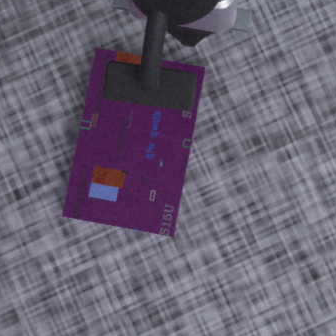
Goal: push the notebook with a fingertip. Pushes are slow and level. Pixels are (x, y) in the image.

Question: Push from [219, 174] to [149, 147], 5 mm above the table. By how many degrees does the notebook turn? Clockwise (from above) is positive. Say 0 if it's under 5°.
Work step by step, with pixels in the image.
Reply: In the image, it goes mostly left.
The center of mass is at [134, 142].
The push's line passes through the center of mass.
Pushing left, through the center of mass, slides it with almost no turn.
Answer: 0
